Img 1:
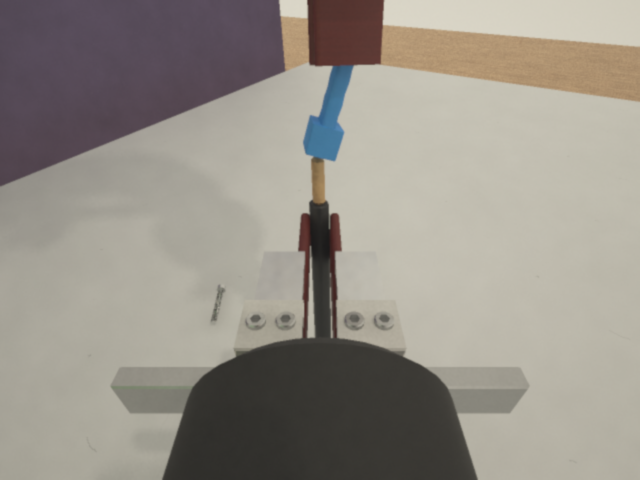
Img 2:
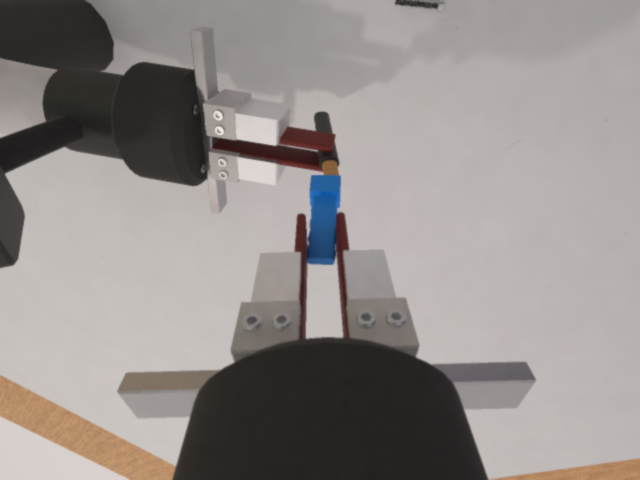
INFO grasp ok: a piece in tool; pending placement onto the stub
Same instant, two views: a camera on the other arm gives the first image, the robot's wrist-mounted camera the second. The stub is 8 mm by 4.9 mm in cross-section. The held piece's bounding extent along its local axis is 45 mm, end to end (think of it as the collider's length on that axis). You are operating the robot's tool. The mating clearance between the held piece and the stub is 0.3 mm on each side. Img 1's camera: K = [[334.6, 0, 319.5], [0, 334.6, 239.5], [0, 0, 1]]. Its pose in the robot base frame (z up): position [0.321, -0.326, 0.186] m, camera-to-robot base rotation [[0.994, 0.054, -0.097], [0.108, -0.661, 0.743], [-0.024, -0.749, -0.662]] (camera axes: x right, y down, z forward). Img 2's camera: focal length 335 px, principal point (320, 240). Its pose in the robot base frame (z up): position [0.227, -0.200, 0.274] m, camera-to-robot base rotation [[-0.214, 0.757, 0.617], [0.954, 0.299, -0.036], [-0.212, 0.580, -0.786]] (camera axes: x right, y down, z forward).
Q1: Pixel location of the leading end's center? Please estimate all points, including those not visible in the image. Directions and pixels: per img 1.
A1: (318, 152)
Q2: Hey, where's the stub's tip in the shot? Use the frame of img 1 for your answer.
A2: (317, 157)
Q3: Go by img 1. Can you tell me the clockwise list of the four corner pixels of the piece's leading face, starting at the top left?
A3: (302, 142), (330, 149), (335, 162), (305, 154)
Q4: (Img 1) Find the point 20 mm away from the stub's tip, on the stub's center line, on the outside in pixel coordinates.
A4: (315, 101)
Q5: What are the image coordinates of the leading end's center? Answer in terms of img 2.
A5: (326, 183)
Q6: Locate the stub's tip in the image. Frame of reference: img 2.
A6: (332, 180)
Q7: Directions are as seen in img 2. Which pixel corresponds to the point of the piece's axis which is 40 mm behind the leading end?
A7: (321, 251)
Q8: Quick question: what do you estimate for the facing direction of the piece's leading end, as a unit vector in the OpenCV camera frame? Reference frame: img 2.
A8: [0.06, -0.82, 0.57]
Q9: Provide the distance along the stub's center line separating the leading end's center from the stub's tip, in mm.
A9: 2.7 mm
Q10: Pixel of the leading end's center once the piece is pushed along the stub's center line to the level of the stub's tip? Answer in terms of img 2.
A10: (325, 180)
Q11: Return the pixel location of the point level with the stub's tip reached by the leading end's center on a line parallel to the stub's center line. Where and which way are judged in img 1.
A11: (318, 159)
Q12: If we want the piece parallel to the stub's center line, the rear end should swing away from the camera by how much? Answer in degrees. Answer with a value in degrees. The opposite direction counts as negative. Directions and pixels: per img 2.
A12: -16
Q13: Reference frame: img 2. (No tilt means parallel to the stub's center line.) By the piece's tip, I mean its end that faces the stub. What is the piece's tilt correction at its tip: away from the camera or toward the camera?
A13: The tip needs 16° away from the camera.
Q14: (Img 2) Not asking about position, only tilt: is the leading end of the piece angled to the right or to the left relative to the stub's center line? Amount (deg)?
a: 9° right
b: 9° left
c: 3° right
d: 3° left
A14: a
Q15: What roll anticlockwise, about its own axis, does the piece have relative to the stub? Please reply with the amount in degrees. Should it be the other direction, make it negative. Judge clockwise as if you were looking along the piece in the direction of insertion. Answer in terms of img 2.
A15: 0
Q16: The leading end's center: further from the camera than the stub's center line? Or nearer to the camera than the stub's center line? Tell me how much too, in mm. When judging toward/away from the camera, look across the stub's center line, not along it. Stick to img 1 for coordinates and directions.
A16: nearer, 3.2 mm
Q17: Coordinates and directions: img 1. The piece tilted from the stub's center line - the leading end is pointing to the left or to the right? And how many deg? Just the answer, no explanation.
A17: left, 17°
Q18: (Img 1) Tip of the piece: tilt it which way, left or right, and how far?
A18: 17° to the right
